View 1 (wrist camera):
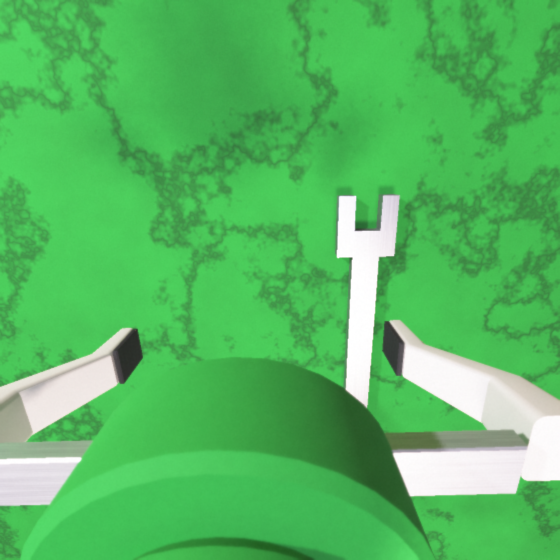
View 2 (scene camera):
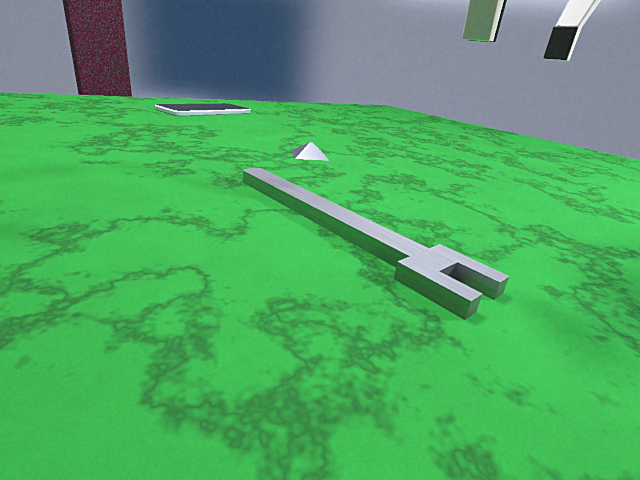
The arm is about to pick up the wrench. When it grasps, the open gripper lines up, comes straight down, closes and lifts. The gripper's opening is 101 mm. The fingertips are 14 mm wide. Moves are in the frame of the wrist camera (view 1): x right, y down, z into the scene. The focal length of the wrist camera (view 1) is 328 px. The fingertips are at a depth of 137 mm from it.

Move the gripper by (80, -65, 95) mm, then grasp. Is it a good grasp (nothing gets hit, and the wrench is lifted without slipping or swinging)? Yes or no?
No
